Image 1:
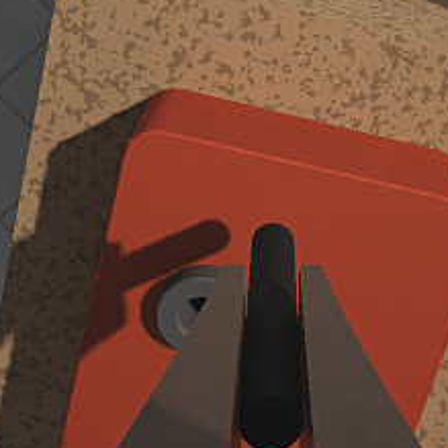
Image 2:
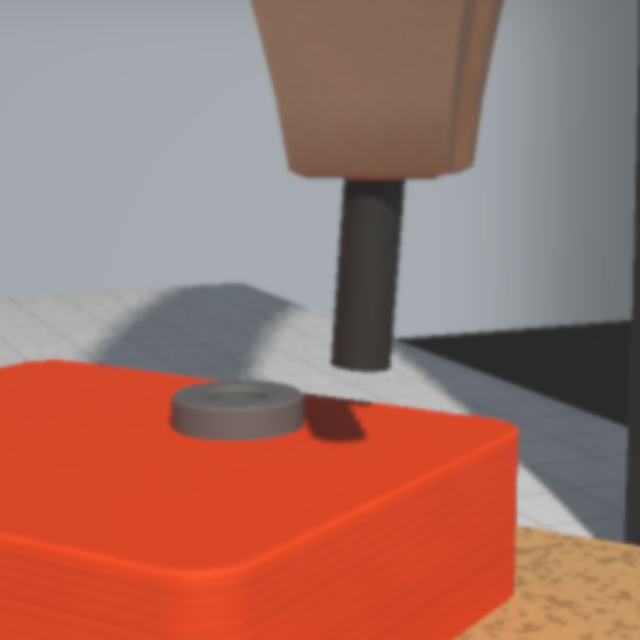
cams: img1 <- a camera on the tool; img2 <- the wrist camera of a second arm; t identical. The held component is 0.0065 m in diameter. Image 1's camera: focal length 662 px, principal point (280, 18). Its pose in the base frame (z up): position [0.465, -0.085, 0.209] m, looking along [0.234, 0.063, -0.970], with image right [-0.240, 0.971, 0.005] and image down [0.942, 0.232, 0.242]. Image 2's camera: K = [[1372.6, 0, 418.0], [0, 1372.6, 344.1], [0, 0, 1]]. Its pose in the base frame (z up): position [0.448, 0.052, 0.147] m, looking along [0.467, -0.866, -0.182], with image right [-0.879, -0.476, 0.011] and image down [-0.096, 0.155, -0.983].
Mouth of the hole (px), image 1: (201, 318)
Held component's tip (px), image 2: (360, 365)
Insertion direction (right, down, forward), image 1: [-0.01, -0.24, 0.97]
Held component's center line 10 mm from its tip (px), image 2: (367, 273)
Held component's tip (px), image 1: (272, 242)
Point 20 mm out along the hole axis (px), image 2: (235, 226)
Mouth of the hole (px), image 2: (237, 393)
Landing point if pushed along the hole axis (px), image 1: (273, 218)
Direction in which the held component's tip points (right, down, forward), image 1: [0.00, -0.17, 0.99]
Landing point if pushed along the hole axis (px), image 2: (360, 428)
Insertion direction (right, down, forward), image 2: [-0.01, 0.98, 0.18]
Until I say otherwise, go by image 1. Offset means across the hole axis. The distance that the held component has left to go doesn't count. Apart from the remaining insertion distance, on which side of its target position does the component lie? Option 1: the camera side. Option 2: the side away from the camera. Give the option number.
1
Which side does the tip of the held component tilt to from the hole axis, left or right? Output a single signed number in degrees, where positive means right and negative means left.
0
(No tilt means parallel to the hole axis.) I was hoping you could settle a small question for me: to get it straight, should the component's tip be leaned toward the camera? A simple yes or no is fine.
Yes
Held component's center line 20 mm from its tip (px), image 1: (271, 324)
